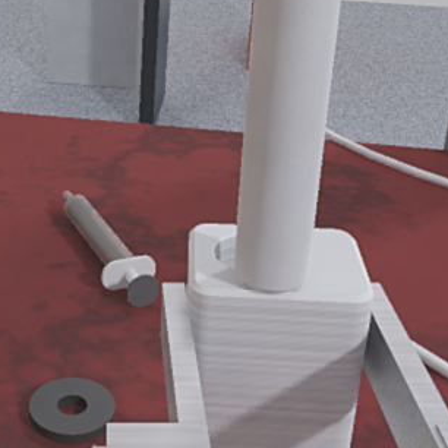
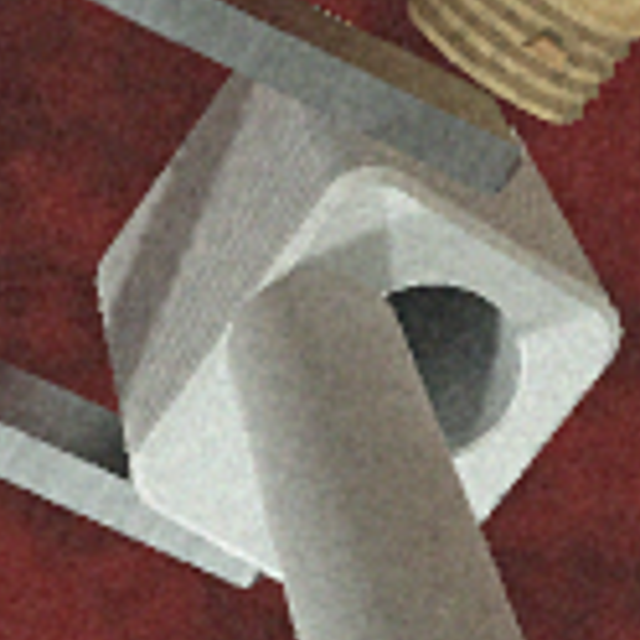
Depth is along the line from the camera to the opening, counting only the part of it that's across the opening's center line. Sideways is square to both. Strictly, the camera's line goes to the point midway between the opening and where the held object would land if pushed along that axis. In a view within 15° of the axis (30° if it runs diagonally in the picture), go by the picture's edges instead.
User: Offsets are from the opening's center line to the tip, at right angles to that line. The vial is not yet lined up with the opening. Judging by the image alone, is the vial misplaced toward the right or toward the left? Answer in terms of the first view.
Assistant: Toward the right
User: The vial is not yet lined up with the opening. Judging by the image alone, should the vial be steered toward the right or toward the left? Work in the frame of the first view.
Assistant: Toward the left
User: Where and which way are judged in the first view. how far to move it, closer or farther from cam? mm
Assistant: farther, 8.5 mm
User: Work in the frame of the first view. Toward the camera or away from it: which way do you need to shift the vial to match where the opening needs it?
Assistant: Away
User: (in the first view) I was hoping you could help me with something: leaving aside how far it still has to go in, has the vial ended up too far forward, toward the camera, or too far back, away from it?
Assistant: forward
